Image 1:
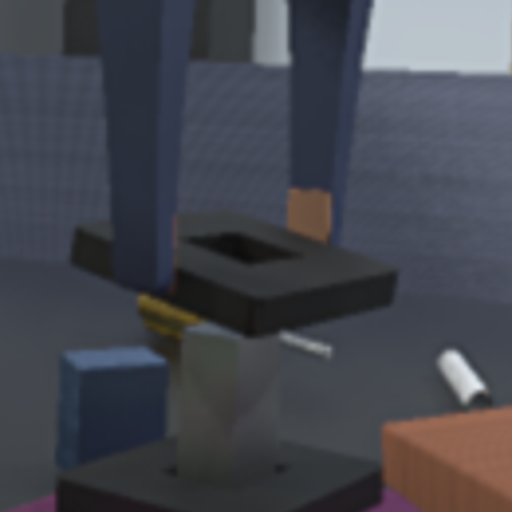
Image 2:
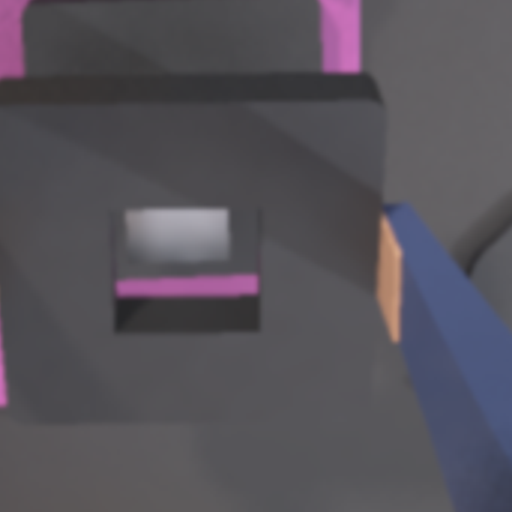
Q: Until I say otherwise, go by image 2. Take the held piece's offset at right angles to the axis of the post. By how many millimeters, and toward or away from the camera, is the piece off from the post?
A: 0.9 mm toward the camera.
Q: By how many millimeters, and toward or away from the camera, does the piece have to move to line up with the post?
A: 0.9 mm away from the camera.
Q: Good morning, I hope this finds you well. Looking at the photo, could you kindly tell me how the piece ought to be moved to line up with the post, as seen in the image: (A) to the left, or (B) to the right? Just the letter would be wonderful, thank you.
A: A
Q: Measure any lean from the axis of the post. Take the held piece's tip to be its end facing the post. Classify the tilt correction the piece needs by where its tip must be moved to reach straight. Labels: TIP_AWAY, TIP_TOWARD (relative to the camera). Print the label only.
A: TIP_AWAY
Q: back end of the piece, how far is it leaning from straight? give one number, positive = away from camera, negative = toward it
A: +10°
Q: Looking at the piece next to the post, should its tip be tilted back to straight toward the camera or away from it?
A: Its tip should be tilted back away from the camera.
